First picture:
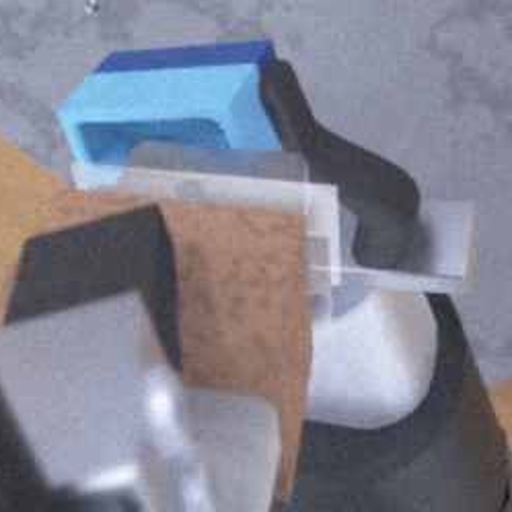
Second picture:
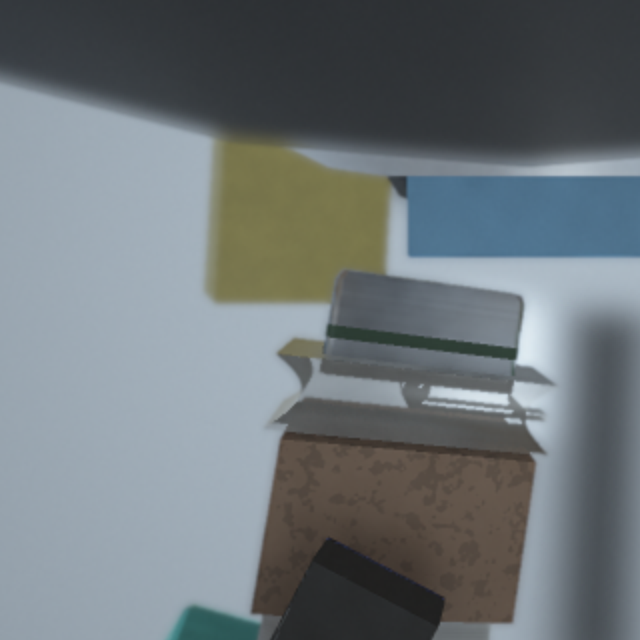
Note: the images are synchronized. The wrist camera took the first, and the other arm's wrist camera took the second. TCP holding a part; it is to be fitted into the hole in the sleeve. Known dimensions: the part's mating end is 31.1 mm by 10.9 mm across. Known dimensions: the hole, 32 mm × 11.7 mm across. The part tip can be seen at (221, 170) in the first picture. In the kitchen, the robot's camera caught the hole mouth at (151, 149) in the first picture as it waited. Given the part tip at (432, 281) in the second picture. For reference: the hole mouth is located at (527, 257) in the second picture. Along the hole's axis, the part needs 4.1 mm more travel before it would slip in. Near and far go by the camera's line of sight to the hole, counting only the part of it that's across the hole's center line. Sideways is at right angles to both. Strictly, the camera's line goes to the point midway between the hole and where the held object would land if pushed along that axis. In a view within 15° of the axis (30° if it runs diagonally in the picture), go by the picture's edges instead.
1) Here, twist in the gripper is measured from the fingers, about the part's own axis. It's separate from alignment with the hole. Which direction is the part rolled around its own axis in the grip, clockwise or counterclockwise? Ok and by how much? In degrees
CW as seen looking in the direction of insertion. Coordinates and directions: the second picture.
Clockwise, 12°
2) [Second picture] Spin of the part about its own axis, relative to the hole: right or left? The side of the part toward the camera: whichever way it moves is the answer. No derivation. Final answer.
Right
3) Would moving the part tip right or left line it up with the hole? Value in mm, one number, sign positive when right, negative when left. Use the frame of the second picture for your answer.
16
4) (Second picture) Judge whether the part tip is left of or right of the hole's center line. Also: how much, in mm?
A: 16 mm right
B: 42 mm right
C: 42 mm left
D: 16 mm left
D
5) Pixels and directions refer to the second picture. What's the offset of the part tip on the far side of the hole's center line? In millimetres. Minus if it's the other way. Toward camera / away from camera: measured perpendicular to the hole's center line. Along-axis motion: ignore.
-1
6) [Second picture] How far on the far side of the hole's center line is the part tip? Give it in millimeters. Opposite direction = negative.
-1
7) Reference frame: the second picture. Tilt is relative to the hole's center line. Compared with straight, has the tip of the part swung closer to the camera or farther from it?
farther
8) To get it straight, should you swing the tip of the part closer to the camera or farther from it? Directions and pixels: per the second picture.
closer
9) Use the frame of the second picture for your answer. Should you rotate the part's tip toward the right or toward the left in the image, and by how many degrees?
Toward the left, 9°
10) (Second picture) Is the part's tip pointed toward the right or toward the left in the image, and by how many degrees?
Toward the right, 9°
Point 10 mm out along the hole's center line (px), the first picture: (127, 181)
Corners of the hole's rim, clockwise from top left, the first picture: (73, 125), (217, 121), (235, 175), (93, 173)
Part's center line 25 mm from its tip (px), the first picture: (185, 274)
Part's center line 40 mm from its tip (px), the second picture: (394, 521)
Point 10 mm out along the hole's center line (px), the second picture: (527, 315)
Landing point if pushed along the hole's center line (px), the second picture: (432, 257)
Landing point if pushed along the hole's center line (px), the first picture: (229, 156)
